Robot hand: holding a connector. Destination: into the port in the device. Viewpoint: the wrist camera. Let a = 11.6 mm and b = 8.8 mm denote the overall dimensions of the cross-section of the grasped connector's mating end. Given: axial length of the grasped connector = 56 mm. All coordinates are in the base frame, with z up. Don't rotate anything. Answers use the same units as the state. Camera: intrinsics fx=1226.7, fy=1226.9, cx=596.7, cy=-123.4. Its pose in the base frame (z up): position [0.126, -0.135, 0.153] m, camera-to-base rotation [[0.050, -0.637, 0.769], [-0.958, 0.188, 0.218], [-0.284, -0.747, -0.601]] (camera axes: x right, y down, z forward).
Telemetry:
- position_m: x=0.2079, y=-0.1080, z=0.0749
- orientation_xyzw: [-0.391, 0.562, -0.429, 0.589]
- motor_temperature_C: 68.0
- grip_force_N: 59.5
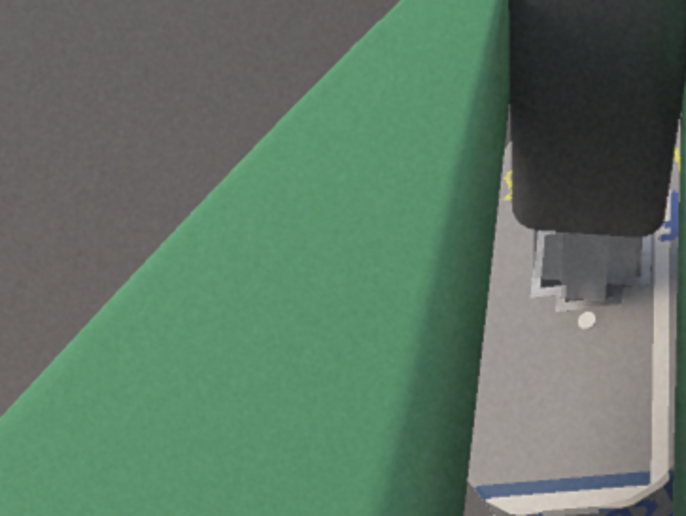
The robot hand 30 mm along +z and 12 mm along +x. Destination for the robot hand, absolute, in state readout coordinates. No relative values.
x=0.2199, y=-0.1080, z=0.1049

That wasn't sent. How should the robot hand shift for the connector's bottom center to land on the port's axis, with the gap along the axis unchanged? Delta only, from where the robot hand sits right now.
x=0.0016, y=0.0000, z=0.0000
